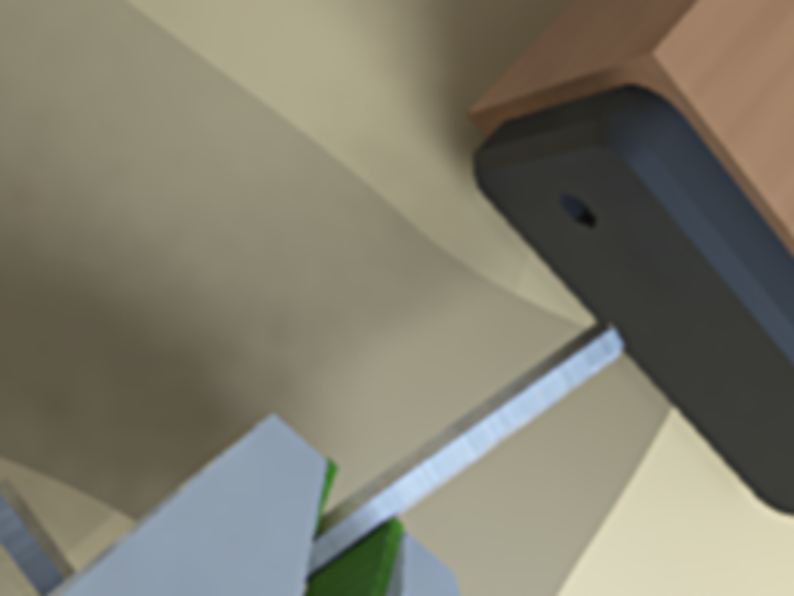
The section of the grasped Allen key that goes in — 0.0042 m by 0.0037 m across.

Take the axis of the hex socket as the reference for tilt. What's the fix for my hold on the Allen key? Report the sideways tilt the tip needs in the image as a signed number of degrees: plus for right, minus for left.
-14°

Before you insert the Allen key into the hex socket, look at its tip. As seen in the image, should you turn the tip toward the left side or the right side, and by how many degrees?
The left side, 14 degrees

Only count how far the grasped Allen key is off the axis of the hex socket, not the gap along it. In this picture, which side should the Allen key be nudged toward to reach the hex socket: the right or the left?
It should be nudged toward the left.

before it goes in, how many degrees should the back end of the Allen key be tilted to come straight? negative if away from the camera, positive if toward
-6°

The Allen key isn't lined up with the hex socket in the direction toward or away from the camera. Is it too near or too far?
Too far

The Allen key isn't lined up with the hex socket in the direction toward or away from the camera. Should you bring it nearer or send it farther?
Nearer
